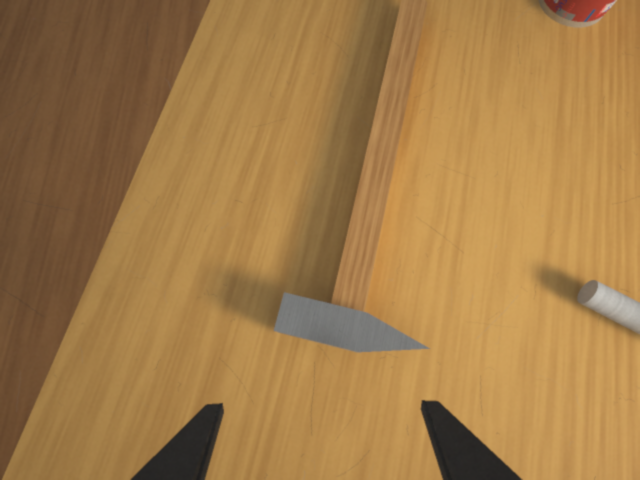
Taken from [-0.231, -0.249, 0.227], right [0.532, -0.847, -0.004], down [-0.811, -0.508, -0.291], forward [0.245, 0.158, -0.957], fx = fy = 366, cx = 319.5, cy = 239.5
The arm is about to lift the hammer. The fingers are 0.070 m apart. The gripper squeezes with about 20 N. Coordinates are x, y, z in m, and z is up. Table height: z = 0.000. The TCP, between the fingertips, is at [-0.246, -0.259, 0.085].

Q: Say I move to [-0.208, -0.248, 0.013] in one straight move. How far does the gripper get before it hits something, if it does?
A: About 0.073 m

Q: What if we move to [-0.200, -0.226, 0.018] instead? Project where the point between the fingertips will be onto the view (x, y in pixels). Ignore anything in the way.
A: [316, 281]

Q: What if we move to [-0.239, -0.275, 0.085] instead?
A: [371, 412]
